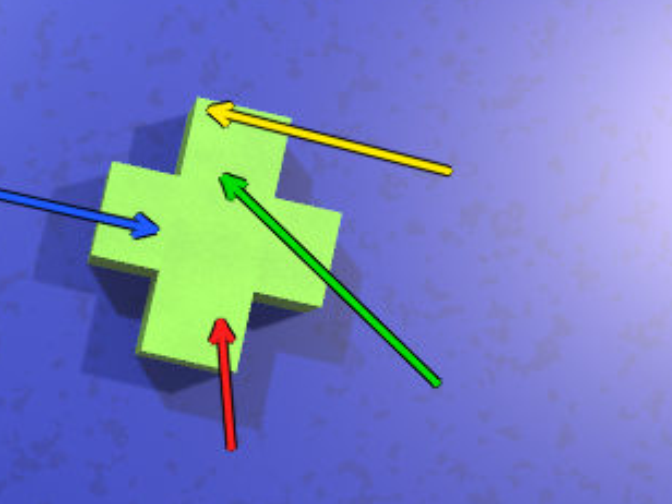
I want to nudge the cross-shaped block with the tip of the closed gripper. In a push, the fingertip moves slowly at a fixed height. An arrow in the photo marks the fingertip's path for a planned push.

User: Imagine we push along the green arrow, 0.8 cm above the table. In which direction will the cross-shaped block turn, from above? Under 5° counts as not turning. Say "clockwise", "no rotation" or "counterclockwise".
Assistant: counterclockwise
